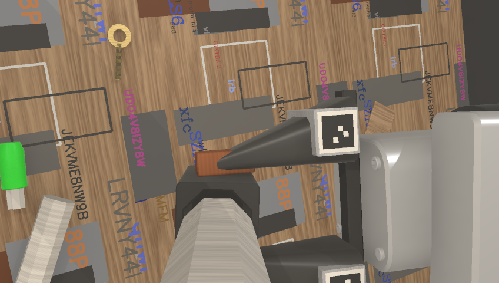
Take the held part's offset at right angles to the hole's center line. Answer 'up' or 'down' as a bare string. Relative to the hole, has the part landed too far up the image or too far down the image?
down
